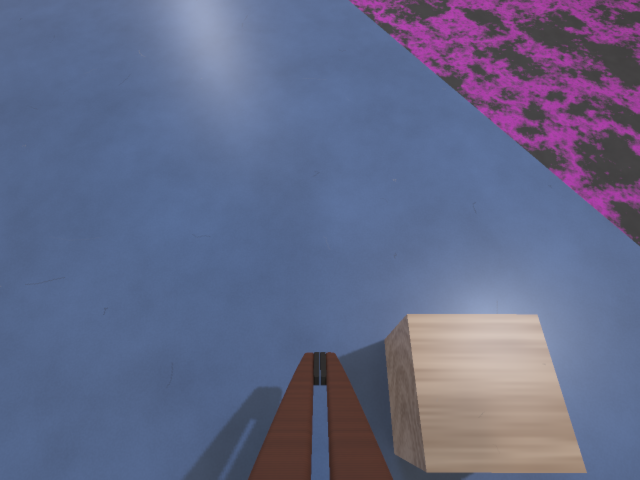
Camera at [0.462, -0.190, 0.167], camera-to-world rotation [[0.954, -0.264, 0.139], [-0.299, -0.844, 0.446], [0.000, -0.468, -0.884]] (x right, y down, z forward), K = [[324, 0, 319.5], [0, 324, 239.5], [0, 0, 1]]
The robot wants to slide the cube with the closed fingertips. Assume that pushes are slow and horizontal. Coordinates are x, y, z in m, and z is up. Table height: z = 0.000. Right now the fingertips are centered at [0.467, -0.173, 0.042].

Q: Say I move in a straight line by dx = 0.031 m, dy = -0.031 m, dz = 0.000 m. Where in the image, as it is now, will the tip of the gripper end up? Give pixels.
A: [435, 418]

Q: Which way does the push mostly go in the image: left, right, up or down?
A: right

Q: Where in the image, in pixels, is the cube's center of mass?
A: [460, 389]

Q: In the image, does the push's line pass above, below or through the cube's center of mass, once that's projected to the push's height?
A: Below it

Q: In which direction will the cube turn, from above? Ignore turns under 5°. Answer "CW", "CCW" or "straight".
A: CCW

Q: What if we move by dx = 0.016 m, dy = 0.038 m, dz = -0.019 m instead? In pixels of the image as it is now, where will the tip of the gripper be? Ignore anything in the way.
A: [328, 271]

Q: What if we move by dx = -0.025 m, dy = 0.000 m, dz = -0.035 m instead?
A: [266, 385]

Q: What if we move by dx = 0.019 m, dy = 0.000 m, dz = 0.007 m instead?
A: [372, 335]

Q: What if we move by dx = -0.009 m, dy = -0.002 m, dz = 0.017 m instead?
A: [293, 364]
